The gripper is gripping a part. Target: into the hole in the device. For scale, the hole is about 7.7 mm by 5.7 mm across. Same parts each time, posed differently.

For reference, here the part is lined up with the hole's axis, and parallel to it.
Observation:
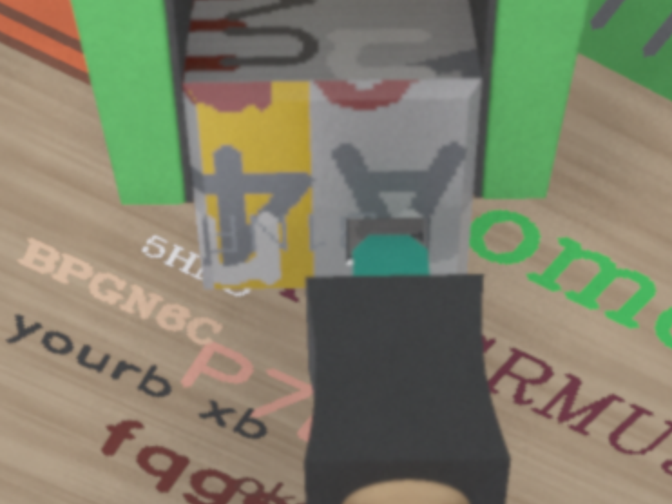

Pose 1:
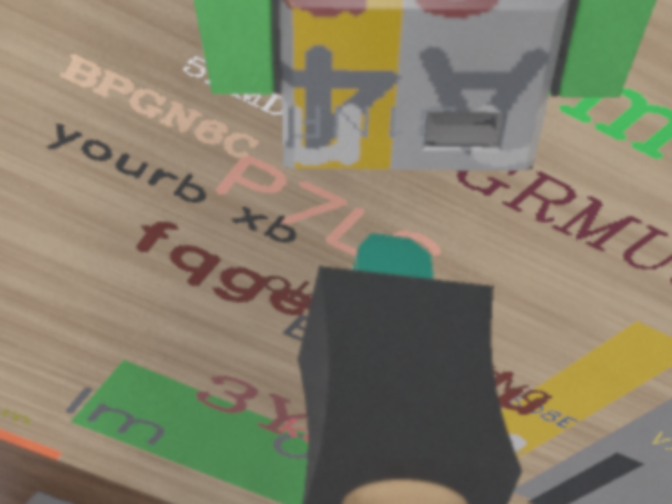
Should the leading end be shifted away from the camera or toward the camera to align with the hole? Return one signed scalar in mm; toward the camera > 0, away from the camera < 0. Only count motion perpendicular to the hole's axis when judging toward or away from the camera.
1.8
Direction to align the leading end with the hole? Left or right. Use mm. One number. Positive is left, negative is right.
-8.3
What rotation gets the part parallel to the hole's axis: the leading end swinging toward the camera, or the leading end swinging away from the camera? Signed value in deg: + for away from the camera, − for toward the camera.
-11.2
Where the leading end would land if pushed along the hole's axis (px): (384, 147)
